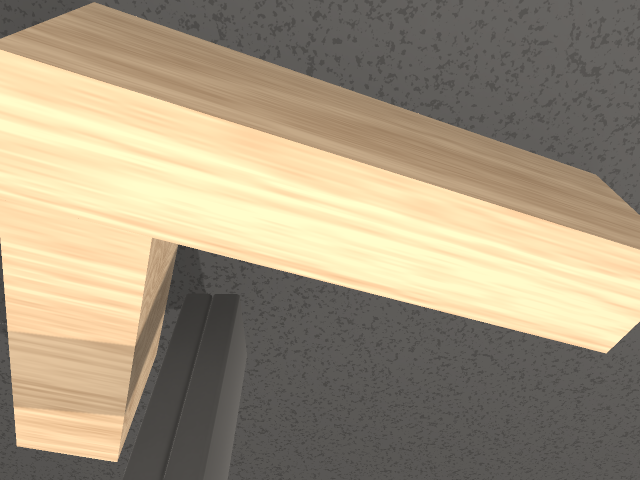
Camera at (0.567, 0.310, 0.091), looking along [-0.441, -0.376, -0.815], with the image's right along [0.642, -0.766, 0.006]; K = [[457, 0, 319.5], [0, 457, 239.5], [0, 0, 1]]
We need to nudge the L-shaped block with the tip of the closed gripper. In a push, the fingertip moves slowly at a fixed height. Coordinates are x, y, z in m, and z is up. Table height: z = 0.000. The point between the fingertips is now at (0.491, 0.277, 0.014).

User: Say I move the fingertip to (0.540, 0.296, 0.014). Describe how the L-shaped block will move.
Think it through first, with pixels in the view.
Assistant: The push goes from (218, 325) to (279, 127).
In the view, it goes mostly up.
The center of mass is at (248, 235). Projected to the push's height, it's at (249, 229).
The push's line passes through the center of mass.
Pushing up, through the center of mass, slides it with almost no turn.
Answer: It slides along with almost no turn.
